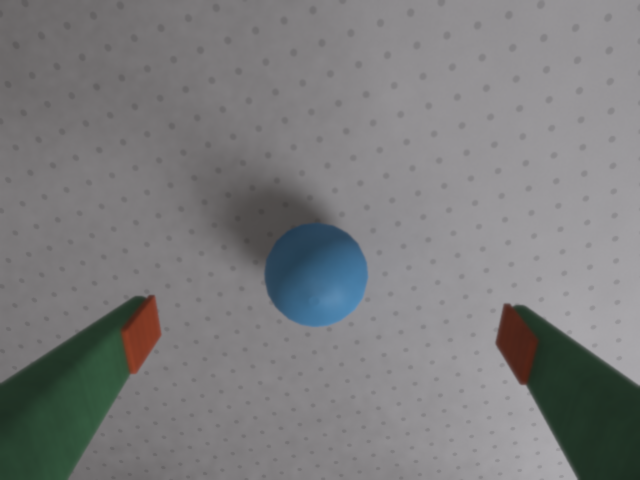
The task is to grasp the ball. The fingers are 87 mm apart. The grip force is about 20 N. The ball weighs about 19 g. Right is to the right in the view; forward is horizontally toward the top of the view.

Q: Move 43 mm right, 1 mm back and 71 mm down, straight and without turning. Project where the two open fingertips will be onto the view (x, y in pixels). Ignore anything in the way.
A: (326, 225) and (536, 229)

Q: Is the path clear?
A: No.

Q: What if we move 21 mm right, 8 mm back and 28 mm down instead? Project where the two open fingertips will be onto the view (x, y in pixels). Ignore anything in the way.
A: (259, 290) and (527, 297)

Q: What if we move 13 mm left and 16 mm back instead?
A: (122, 365) and (440, 374)

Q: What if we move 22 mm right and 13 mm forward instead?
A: (238, 272) and (598, 280)
